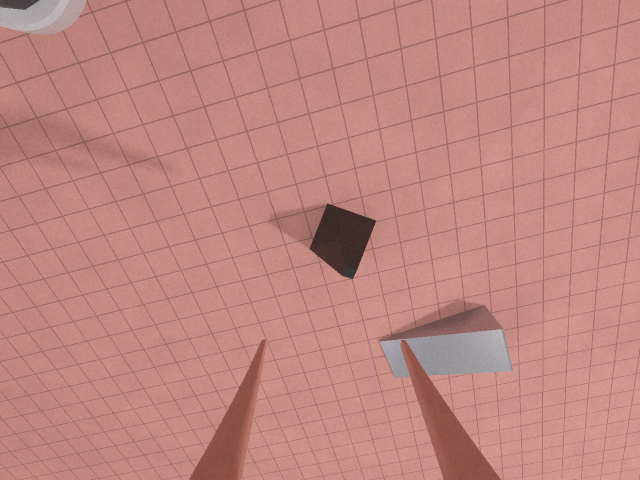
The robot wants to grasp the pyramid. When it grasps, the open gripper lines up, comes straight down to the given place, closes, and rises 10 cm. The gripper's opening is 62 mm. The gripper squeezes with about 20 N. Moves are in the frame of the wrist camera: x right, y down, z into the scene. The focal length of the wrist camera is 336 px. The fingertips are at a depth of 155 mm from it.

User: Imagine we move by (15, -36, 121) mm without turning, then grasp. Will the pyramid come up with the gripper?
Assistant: Yes.

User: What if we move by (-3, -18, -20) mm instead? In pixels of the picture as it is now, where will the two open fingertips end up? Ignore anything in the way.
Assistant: (252, 312) and (406, 313)

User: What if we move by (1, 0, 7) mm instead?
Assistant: (270, 337) and (398, 338)

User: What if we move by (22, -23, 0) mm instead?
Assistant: (314, 292) and (449, 293)

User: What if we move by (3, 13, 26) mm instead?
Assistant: (280, 352) and (395, 352)

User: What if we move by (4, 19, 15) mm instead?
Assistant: (279, 371) and (401, 372)

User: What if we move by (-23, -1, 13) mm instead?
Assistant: (225, 331) and (349, 332)

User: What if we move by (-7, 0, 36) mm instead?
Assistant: (264, 322) and (373, 322)
